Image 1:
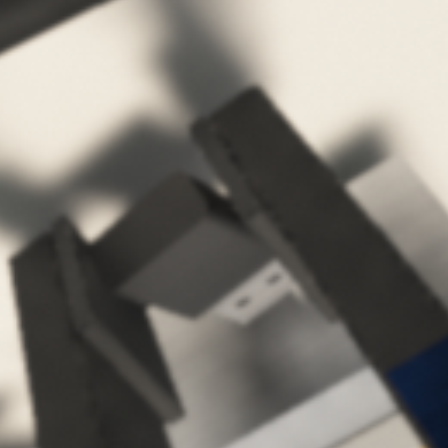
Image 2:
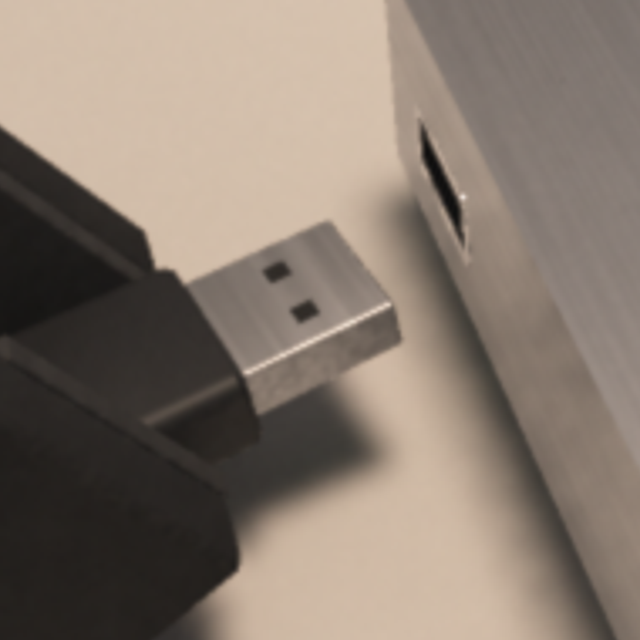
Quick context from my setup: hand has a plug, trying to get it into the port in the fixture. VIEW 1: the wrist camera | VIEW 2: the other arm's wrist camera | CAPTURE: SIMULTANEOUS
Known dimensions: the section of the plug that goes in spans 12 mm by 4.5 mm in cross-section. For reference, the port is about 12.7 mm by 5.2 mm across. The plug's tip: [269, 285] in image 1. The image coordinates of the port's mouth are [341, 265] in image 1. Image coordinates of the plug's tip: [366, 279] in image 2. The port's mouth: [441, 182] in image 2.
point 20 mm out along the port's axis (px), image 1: [306, 228]
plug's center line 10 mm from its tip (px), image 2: [242, 338]
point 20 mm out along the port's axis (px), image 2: [190, 244]
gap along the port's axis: 9 mm
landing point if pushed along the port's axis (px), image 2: [473, 251]
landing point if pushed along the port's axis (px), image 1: [286, 298]
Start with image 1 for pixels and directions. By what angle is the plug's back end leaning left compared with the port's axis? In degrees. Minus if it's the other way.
11.4
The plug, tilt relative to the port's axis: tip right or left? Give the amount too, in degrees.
11.4 degrees right
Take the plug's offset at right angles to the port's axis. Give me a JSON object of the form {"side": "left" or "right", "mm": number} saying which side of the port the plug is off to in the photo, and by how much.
{"side": "left", "mm": 8}
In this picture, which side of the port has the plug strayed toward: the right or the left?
It has strayed toward the left.
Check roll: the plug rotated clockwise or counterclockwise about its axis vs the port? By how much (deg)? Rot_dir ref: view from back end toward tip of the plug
1.7 degrees counterclockwise
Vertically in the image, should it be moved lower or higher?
Higher
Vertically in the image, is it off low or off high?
Low
